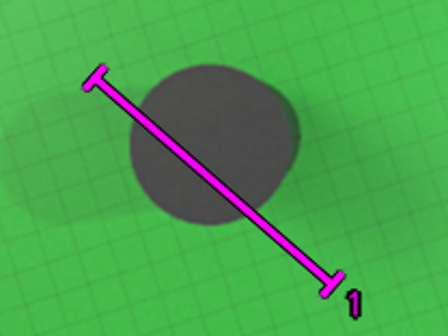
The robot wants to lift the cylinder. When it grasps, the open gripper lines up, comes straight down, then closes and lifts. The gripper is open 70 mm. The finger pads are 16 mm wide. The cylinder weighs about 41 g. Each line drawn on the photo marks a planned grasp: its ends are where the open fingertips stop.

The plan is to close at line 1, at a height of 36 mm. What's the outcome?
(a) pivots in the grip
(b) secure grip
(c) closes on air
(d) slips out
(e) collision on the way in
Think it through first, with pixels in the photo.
Open fingertips: (94, 77) and (332, 284)
Way in: clear.
The fingers overlap it by 21 mm from their tips.
Width at the pads: 31 mm
Once gripped, the pads press on it head-on.
Weight: about 41 g
Center of mass: (229, 139), 9 mm horizontally from the middle of where it's gripped
The pads can hold that.
Answer: b
